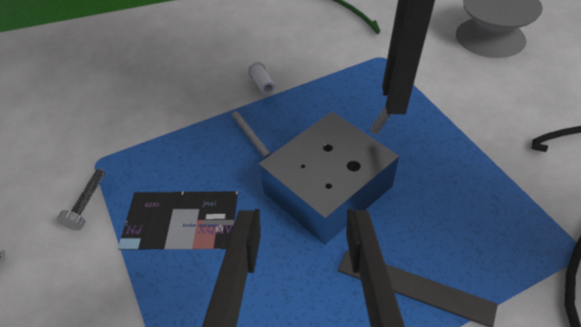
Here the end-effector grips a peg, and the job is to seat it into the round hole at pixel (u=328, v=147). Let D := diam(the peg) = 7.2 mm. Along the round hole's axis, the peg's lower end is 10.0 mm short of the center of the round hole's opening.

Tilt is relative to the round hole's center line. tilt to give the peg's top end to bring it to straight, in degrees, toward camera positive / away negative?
-14°

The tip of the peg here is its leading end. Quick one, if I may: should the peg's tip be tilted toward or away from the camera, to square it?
Toward

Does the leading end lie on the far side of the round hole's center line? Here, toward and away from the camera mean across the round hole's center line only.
Yes

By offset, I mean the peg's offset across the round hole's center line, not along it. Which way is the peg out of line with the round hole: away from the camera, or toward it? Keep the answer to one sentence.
It is out of line away from the camera.

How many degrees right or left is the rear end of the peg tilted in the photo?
15° right.

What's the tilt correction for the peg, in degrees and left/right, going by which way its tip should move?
15° right

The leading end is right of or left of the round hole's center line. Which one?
Right

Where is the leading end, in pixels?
(374, 129)

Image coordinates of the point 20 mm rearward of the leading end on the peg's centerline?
(384, 115)

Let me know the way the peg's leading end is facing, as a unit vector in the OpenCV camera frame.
[-0.20, 0.33, 0.92]

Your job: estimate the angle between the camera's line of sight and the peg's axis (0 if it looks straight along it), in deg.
36°

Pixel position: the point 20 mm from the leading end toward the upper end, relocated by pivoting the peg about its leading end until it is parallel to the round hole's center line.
(377, 109)

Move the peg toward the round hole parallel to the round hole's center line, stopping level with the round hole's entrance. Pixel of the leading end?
(373, 139)

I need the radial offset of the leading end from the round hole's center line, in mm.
36 mm
